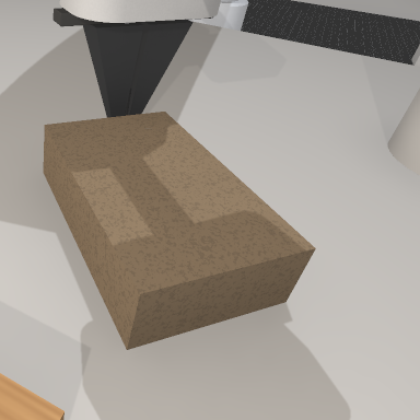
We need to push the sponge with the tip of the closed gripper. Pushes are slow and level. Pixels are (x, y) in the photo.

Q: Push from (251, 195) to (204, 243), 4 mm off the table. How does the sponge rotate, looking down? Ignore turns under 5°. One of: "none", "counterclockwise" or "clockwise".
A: clockwise
